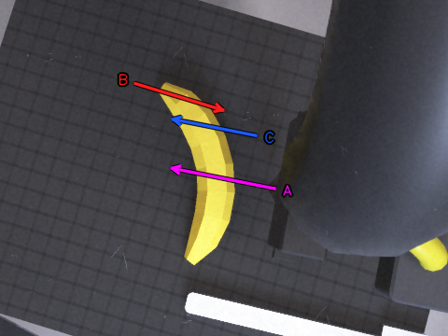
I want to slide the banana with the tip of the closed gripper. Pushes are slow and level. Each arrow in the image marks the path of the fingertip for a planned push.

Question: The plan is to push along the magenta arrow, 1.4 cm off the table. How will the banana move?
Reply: It slides, and turns clockwise by about 30° (seen from above).
